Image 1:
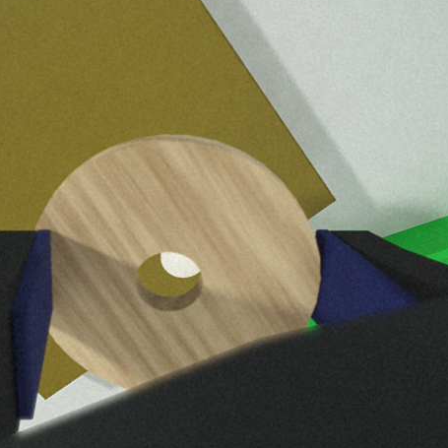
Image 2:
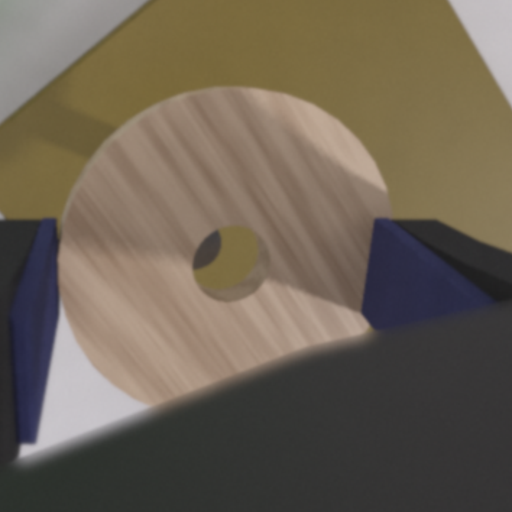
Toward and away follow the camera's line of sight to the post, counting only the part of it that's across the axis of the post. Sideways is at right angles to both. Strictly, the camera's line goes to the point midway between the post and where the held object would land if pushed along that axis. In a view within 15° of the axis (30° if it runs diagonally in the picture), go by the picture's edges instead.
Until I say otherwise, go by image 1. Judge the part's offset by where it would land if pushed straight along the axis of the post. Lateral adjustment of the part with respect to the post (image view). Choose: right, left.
Right
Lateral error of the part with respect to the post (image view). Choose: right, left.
Left
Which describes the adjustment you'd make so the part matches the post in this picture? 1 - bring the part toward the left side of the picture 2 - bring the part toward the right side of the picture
2
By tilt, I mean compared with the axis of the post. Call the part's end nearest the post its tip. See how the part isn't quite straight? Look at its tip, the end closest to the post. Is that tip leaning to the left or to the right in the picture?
Right
